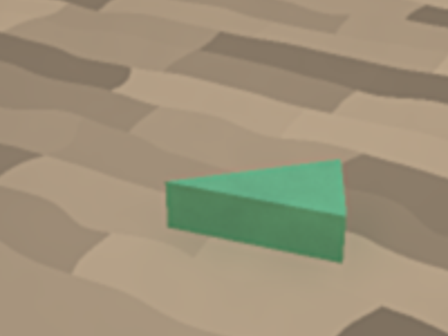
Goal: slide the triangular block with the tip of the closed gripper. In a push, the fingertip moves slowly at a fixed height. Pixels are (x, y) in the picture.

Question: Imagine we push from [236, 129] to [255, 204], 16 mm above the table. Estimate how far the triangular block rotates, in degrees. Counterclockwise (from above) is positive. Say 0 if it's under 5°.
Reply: 38
